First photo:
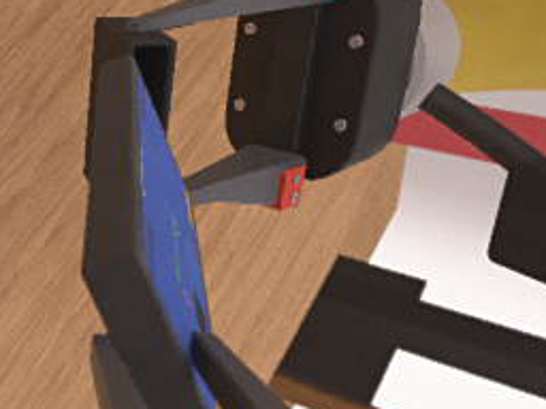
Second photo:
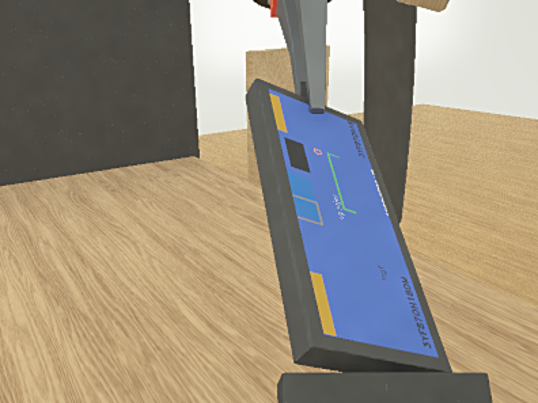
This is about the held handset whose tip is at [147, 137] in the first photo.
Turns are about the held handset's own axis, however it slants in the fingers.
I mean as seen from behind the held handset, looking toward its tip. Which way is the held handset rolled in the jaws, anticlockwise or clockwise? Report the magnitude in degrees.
anticlockwise, 27°
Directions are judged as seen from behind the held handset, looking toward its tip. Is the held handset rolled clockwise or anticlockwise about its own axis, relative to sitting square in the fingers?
anticlockwise
